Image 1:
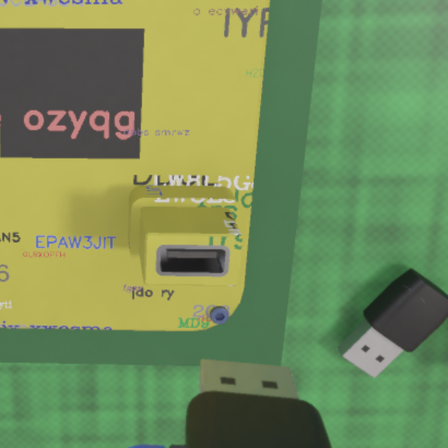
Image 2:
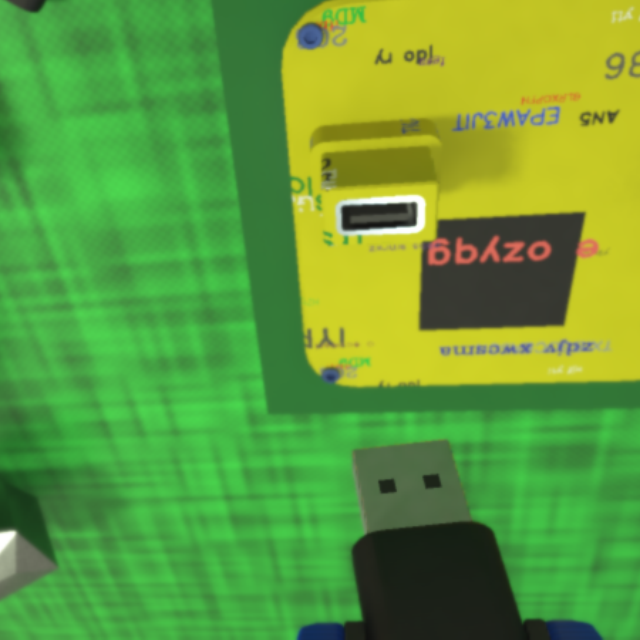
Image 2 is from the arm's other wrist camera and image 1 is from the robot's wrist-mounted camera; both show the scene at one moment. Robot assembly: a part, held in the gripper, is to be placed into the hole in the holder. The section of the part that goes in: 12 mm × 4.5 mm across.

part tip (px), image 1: [243, 377]
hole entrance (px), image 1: [192, 260]
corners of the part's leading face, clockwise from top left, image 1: [200, 358], [290, 366], [287, 396], [198, 388]
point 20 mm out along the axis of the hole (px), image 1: [208, 316]
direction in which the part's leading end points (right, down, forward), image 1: [0.16, -0.17, 0.97]
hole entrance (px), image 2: [379, 216]
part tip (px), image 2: [399, 452]
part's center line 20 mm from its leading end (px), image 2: [437, 612]
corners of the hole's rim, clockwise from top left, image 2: [340, 204], [419, 200], [418, 227], [341, 231]
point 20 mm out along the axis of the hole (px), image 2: [387, 288]
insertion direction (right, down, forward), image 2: [0.09, -0.62, 0.78]
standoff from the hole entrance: 45.5 mm
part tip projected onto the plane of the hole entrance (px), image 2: [377, 249]
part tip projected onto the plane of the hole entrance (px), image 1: [196, 230]
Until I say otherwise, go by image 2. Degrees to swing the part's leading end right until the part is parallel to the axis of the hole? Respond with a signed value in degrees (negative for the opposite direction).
7
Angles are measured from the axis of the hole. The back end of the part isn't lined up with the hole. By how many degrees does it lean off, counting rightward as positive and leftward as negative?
+7°
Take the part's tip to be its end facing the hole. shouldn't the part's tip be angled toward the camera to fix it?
no
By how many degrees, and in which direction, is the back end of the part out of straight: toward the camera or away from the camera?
9°, away from the camera
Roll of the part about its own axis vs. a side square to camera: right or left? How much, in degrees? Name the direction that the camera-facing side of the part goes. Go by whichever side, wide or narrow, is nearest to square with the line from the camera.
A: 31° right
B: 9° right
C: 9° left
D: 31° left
B
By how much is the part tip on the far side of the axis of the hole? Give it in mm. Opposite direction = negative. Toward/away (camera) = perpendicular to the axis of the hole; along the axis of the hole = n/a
6.6
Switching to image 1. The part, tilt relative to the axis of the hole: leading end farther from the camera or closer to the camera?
farther
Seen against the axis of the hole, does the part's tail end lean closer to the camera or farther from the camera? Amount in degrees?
closer, 10°
